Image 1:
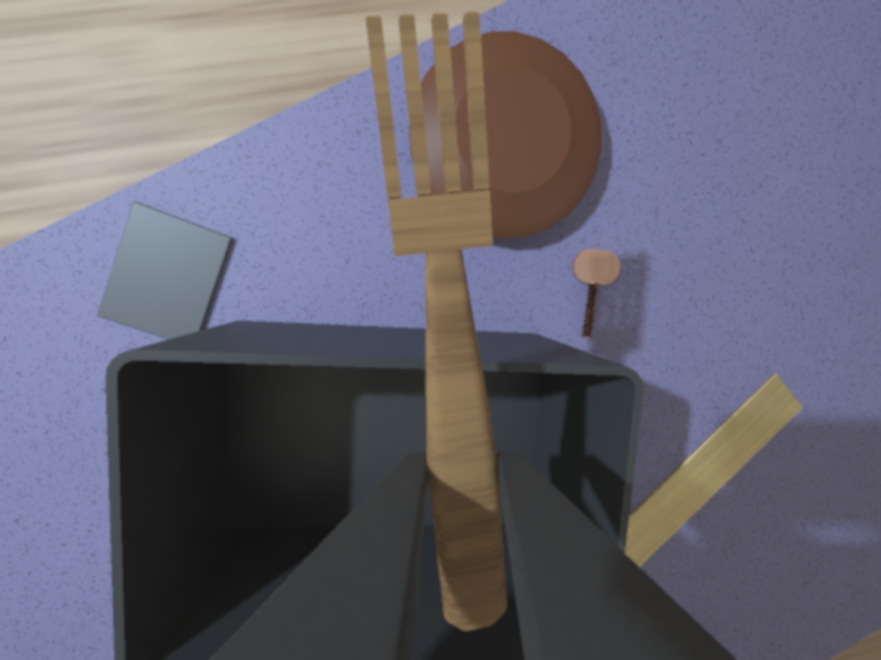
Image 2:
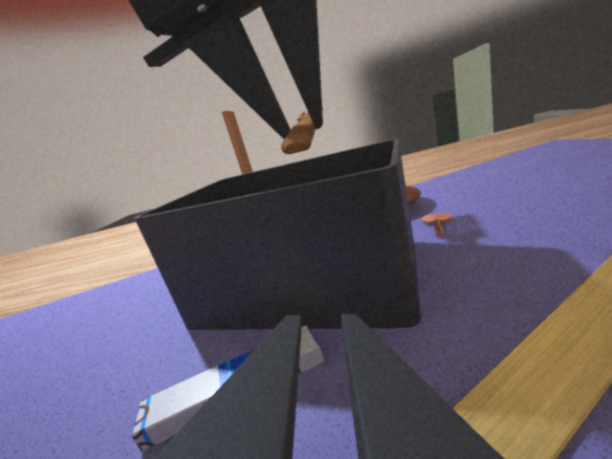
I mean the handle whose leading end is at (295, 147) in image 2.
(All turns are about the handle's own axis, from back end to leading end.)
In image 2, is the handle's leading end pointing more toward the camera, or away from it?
toward
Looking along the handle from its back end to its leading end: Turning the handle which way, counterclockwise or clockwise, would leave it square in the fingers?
clockwise
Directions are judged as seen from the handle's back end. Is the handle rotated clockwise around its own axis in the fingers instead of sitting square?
no
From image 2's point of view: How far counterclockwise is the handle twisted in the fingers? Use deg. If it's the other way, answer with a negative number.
-10.7
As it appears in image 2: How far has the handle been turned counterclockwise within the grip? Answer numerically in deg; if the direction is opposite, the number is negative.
-10.7
